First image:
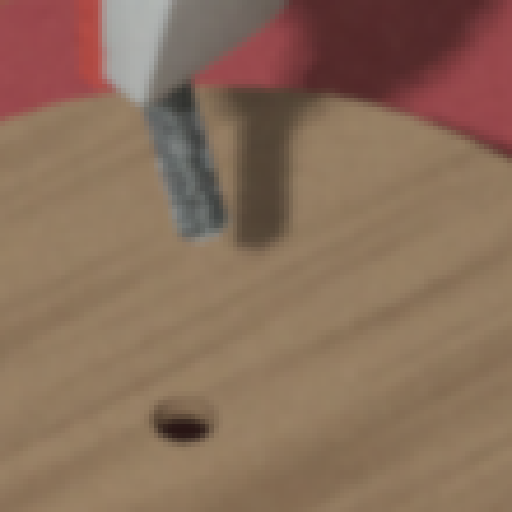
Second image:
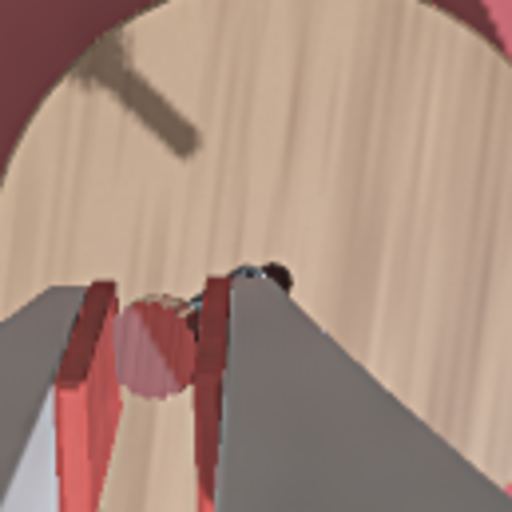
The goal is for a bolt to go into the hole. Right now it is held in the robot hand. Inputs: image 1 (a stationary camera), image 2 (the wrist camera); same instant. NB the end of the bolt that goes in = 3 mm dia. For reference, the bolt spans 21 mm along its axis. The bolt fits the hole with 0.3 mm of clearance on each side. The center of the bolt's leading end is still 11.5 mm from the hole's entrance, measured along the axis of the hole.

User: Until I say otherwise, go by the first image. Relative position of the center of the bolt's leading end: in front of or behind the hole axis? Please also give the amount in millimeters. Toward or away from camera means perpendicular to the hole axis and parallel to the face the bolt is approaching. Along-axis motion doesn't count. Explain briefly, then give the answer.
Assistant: The first image: tip at (203, 227), hole at (184, 418)
The second image: tip at (249, 281), hole at (272, 283)
Let g be the gap along the axis, d the offset away from the first image's camera, and s the offset to the right in the first image
s ≈ 0.9 mm
In the first image it looks 10.1 mm out along the axis: 0.66 g + 0.75 d = 10.1
In the second image it looks -0.2 mm out along the axis: 0.23 g - 0.66 d - 0.71 s = -0.2
Solving: g = 11.5 mm, d = 3.3 mm
Final answer: Behind, 3.3 mm

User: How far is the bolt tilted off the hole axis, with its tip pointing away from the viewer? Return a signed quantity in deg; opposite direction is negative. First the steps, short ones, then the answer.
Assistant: Tip at (203, 227)
10 mm back along its center line: (161, 69)
If it were straight, that would be at (205, 93)
The difference has a component of 32.1 px away from the viewer
At about 13.84 px/mm, that's 32.1 / 13.84 = 2.3 mm
Its rear end leans asin(2.3 / 10) = 13° that way, so its tip points toward the viewer
Final answer: -13

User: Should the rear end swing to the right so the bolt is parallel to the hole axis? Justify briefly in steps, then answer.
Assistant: Tip at (203, 227)
10 mm back along its center line: (161, 69)
If it were straight, that would be at (205, 93)
The difference has a component of 44.4 px to the left
At about 19.39 px/mm, that's 44.4 / 19.39 = 2.3 mm
Its rear end leans asin(2.3 / 10) = 13° that way, so its tip points to the right
Final answer: Yes

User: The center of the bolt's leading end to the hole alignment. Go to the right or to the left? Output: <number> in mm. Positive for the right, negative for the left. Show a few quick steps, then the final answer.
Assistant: Tip at (203, 227), hole at (184, 418)
Gap along the axis ≈ 11.5 mm
Pushed straight in, it lands at (201, 372)
Its miss has a component of 16.6 px to the right
Scale that way ≈ 18.4 px/mm
Offset = 16.6 / 18.4 = 0.9 mm
Final answer: -0.9
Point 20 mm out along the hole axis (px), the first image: (186, 161)
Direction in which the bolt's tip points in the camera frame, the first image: [0.25, 0.77, 0.59]
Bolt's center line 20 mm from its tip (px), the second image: (155, 347)
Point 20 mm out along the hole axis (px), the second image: (273, 344)
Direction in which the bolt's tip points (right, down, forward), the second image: [0.29, -0.06, 0.96]
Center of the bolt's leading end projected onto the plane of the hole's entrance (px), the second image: (250, 249)
